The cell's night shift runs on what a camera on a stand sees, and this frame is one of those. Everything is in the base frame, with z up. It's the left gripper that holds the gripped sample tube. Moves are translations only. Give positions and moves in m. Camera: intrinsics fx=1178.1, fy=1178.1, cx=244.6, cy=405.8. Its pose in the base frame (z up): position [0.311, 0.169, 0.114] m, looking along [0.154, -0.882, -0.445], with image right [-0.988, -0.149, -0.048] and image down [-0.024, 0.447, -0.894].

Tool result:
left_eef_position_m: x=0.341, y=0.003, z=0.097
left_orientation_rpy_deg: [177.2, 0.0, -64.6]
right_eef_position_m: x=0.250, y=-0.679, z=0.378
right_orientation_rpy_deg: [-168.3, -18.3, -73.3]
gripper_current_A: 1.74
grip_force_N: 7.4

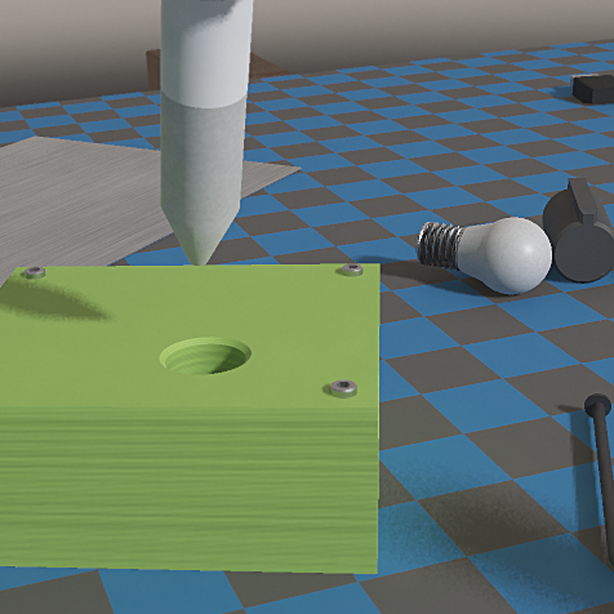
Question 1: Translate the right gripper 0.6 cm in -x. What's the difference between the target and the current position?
x=-0.006, y=0.000, z=0.000

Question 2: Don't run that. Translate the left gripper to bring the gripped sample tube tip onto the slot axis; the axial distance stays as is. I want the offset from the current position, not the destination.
x=0.000, y=0.001, z=0.000
